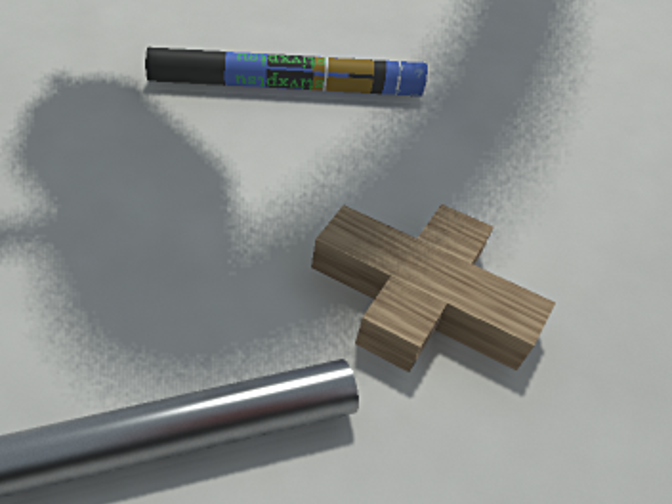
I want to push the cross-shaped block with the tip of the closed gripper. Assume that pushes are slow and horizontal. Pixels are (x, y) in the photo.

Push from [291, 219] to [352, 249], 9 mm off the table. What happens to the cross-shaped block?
It slides along with almost no turn.
